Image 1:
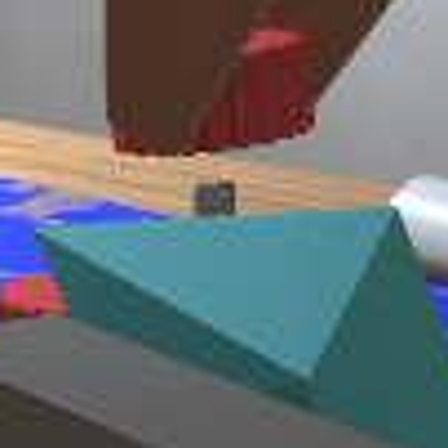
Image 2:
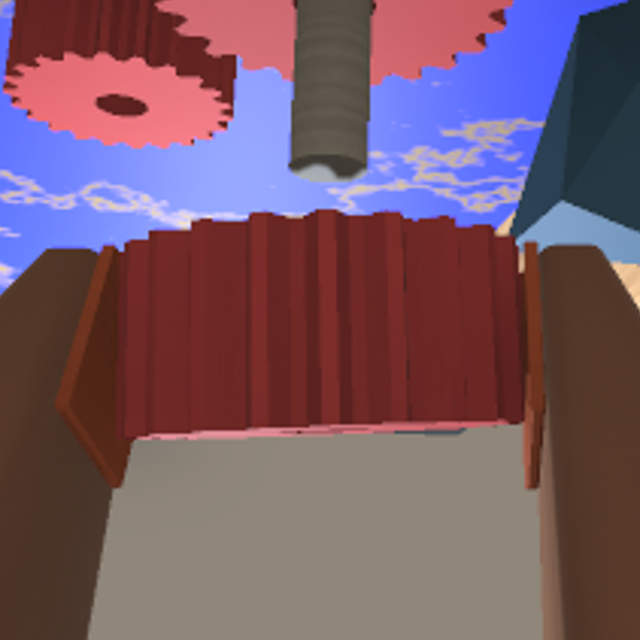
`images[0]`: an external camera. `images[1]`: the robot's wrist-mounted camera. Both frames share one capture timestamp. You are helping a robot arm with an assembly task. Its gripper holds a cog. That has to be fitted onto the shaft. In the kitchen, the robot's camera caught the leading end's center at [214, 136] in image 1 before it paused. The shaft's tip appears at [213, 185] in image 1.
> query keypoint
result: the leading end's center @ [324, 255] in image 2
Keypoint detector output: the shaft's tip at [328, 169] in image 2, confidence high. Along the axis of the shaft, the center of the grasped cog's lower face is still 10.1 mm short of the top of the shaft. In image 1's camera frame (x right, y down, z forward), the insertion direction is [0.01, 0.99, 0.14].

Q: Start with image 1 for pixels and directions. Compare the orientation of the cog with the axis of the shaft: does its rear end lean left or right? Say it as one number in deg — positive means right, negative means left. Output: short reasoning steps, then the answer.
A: Leading end at [214, 136]
10 mm back along its center line: [208, 87]
If it were straight, that would be at [214, 87]
The difference has a component of 5.4 px left
At about 4.91 px/mm, that's 5.4 / 4.91 = 1.1 mm
Its rear end leans asin(1.1 / 10) = 6° that way, so its leading end points right
Answer: -6

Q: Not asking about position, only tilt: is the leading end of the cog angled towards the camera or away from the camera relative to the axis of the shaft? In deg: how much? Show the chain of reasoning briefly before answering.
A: If it were straight, the cog would be seen about 79° from end-on
It's seen about 81° from end-on
Its rear end leans 81 - 79 = 2° away from the camera, so its leading end points towards the camera
Answer: Towards, 2°
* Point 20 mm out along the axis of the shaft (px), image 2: [322, 348]
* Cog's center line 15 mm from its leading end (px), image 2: [327, 397]
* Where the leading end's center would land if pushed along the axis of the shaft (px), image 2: [327, 168]
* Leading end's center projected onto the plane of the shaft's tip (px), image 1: [215, 185]
